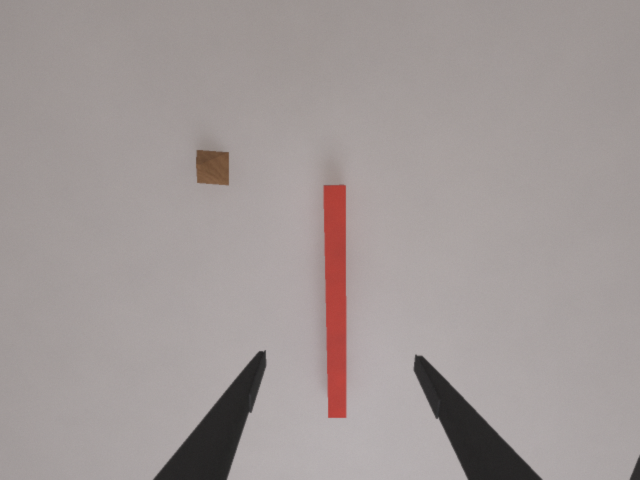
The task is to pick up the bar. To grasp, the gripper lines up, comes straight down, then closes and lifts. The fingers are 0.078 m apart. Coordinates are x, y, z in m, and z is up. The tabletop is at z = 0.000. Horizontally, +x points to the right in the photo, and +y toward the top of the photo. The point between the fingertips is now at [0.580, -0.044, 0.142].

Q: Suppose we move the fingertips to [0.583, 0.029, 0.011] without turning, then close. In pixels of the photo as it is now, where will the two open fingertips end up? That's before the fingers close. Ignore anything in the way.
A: [295, 200] and [378, 201]

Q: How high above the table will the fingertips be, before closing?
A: 0.011 m

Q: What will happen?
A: It's held firmly, and lifts cleanly.

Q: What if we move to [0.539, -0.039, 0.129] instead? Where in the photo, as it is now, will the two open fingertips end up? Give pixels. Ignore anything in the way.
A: [199, 333] and [335, 337]

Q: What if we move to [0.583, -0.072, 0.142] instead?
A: [274, 402] and [416, 406]

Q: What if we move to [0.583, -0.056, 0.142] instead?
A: [273, 377] and [418, 381]

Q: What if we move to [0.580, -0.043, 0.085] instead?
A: [282, 306] and [389, 309]
